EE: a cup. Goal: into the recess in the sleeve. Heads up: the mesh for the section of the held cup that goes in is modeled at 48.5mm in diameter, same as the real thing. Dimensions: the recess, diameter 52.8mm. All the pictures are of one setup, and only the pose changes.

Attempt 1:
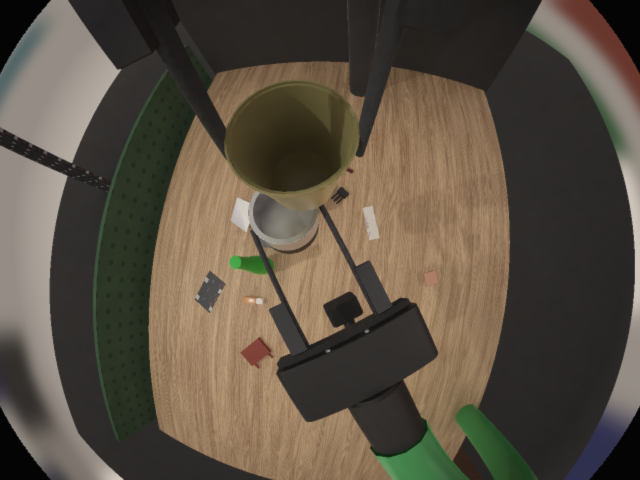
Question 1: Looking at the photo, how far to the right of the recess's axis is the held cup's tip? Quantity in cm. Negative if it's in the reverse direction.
2.19
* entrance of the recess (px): (282, 208)
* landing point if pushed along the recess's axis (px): (304, 194)

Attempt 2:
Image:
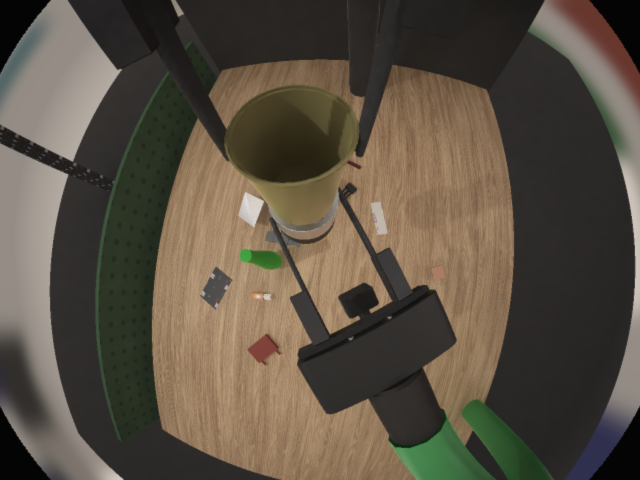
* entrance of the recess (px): (302, 196)
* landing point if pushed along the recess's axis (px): (303, 205)

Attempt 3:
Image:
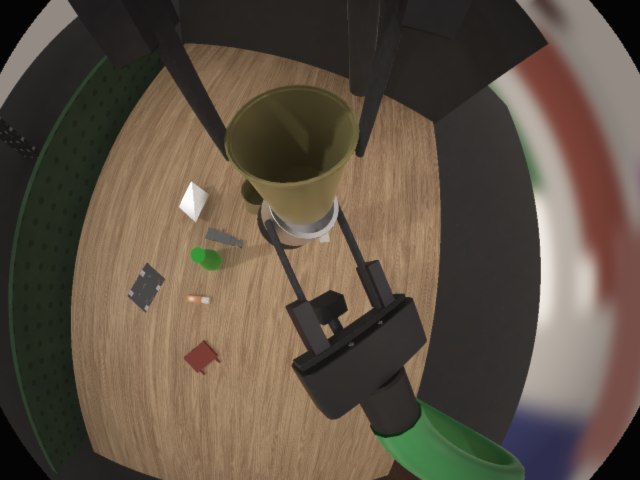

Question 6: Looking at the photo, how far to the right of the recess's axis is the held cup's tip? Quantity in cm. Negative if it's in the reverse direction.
-0.96
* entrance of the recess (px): (305, 201)
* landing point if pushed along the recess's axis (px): (294, 201)

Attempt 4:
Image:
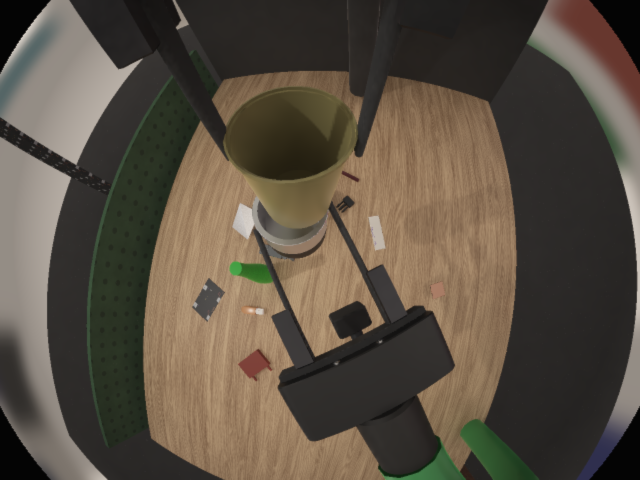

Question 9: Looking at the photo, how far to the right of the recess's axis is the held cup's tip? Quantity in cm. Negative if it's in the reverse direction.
0.78
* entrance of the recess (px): (289, 207)
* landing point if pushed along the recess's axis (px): (299, 205)

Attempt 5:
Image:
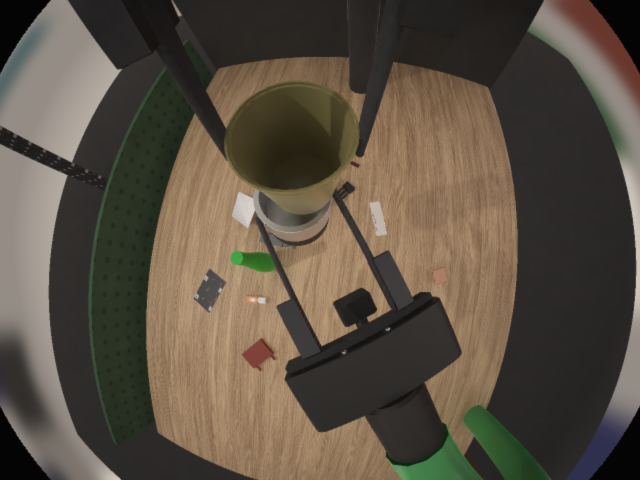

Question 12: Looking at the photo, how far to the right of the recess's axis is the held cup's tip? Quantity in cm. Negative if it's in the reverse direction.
0.95
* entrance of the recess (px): (291, 193)
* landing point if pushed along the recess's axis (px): (302, 187)

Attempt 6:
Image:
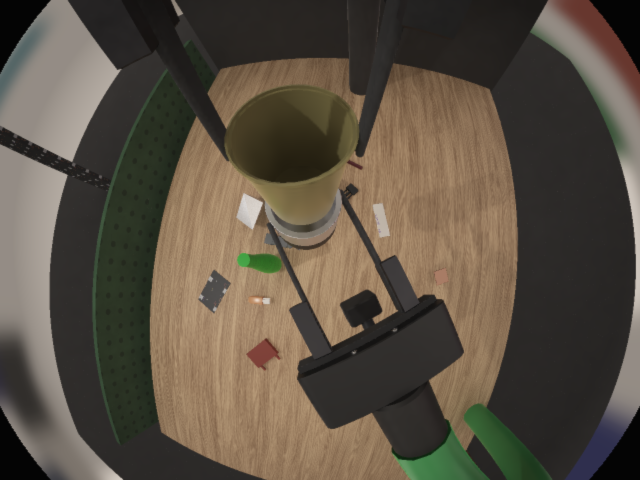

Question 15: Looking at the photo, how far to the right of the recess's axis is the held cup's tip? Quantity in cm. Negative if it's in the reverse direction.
0.00
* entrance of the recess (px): (302, 200)
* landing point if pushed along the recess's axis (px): (302, 200)

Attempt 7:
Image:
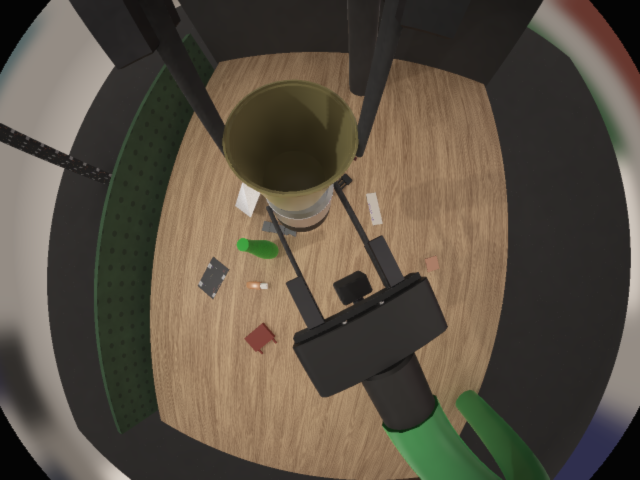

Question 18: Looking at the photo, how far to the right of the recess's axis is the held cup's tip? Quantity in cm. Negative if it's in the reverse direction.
-0.30
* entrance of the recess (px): (298, 185)
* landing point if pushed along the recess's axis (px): (296, 193)

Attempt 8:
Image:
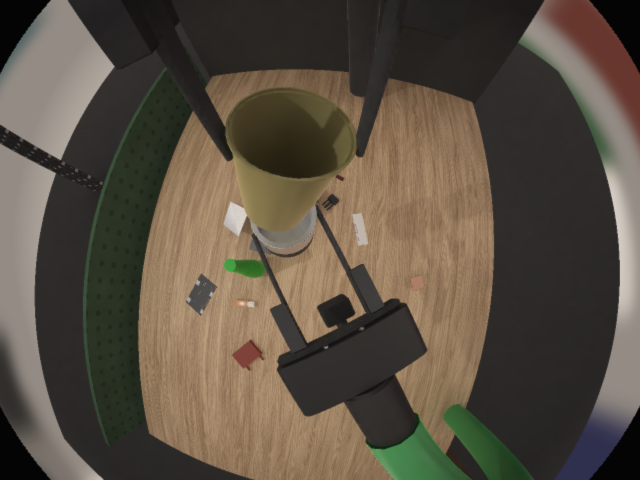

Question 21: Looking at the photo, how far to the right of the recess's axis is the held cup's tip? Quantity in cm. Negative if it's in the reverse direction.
-0.22
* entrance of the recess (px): (283, 214)
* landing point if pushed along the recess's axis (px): (281, 218)
